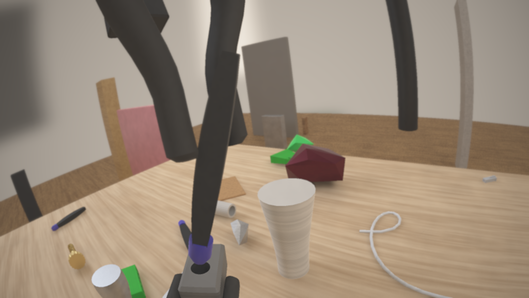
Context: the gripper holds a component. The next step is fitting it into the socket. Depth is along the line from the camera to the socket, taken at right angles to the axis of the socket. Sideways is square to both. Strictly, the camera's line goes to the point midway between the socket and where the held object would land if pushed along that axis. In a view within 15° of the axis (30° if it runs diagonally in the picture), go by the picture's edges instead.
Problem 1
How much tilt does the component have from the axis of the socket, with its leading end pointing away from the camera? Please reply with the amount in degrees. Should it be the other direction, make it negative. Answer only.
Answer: 6
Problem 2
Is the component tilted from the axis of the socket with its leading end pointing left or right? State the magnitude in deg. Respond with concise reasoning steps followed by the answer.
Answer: Leading end at [199, 259]
50 mm back along its center line: [218, 123]
If it were straight, that would be at [176, 119]
The difference has a component of 39.3 px right
At about 3.6 px/mm, that's 39.3 / 3.6 = 10.9 mm
Its back end leans asin(10.9 / 50) = 13° that way, so its leading end points left
Final answer: Left, 13°
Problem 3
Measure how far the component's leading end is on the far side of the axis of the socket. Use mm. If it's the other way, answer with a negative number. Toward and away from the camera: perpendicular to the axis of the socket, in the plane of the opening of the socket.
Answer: -21.9
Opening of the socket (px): [200, 267]
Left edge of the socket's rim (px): [191, 269]
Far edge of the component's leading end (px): [198, 254]
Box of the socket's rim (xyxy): [190, 261, 209, 274]
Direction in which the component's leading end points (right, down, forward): [-0.22, 0.93, 0.30]
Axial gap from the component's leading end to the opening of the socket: 24.1 mm
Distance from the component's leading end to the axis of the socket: 21.9 mm
